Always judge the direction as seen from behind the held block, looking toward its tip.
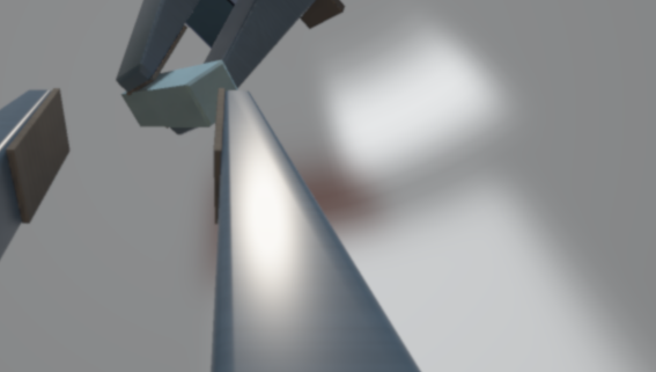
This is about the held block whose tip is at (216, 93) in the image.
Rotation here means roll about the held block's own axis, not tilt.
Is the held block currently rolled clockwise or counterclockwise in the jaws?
counterclockwise
